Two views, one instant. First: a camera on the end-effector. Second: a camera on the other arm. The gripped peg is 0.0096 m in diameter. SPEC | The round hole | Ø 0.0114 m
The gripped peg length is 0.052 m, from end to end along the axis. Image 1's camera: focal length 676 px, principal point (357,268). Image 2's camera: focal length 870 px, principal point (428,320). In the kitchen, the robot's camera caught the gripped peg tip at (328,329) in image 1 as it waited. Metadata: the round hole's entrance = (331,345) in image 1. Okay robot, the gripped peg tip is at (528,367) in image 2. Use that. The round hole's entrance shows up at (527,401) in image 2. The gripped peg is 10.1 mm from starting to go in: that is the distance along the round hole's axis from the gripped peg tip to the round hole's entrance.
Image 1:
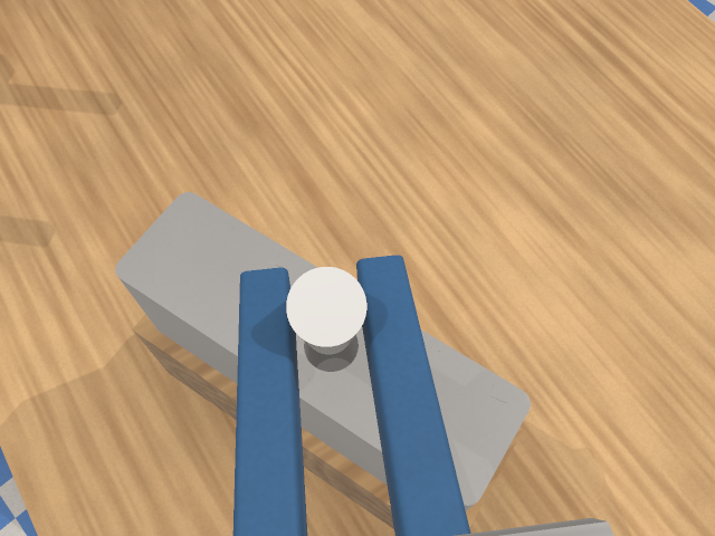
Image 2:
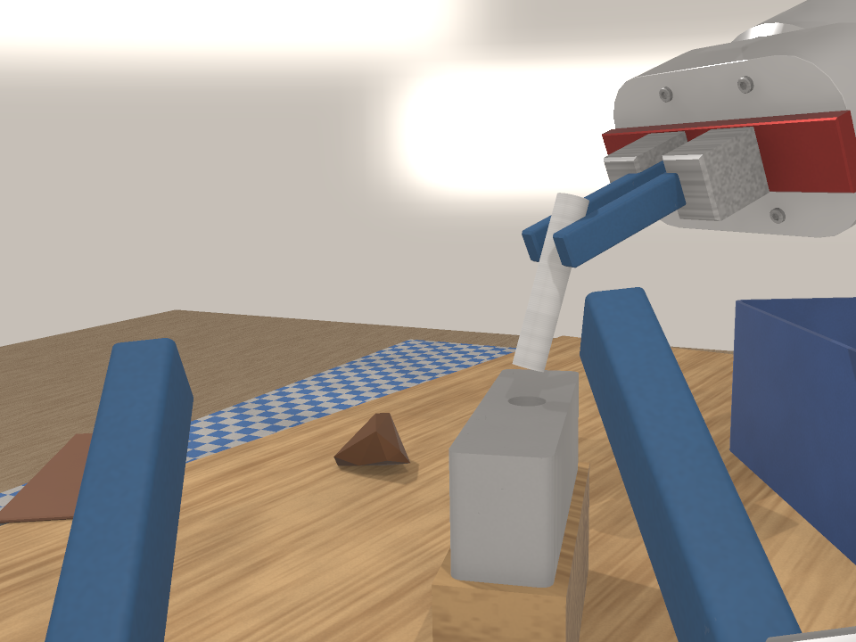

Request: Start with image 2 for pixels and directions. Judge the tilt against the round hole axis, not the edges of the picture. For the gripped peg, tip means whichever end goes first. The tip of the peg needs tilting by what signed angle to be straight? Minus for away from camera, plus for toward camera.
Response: -10°

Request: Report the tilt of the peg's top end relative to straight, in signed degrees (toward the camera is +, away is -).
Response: -10°

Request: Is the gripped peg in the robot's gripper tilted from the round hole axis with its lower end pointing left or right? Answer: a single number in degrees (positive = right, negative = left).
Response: -15

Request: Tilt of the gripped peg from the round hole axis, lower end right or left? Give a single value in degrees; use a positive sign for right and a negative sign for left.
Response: -15

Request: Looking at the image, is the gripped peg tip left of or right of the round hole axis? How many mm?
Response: right, 0.3 mm
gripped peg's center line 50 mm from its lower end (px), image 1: (326,307)
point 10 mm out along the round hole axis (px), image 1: (329,328)
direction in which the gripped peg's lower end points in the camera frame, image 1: [-0.04, 0.14, 0.99]
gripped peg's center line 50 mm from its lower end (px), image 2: (571,203)
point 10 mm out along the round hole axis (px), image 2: (527,368)
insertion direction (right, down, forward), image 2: [0.02, 0.98, 0.17]
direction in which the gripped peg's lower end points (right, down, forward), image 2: [-0.25, 0.97, 0.03]
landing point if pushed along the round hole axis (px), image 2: (528,401)
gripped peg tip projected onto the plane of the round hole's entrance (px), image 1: (330,346)
